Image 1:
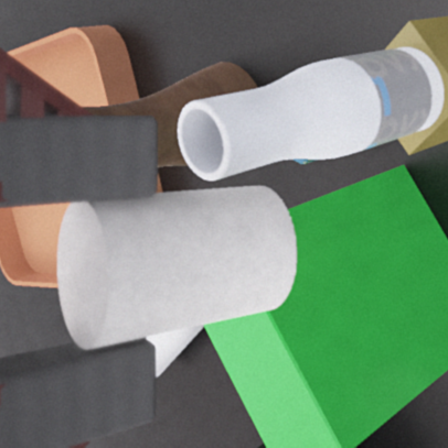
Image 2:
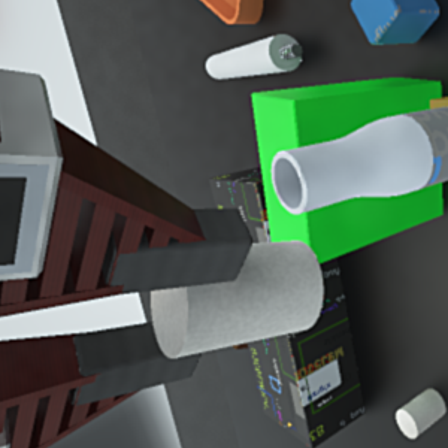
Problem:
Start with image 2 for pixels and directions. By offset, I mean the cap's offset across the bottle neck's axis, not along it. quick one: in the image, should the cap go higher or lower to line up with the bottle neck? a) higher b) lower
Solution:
a
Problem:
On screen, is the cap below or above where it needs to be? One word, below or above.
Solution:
below
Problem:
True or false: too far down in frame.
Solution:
True
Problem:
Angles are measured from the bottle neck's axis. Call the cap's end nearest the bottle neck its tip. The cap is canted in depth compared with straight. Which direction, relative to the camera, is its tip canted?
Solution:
Away from the camera
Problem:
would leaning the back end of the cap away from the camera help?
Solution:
yes
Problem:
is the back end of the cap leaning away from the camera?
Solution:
no
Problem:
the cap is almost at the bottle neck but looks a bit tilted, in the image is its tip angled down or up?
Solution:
its tip is angled down.
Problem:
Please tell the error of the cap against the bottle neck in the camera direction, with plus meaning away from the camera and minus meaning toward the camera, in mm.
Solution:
+4.4 mm
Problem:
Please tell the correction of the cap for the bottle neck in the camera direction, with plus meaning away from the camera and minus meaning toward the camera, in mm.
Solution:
-4.4 mm
